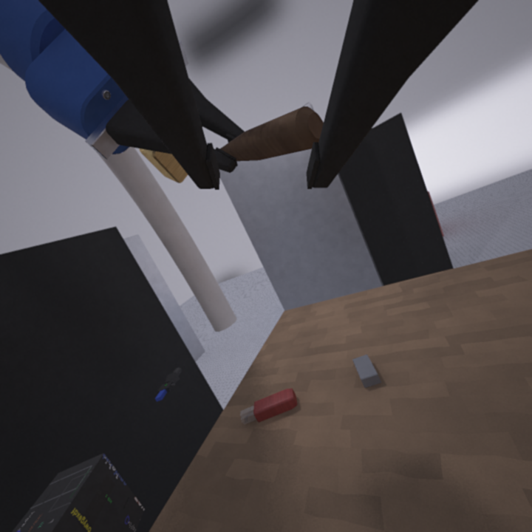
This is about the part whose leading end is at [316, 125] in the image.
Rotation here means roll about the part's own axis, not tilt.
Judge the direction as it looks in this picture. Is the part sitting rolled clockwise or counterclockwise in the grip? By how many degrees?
counterclockwise, 4°

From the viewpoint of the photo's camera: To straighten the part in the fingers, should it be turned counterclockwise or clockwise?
clockwise

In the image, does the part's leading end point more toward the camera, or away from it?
toward
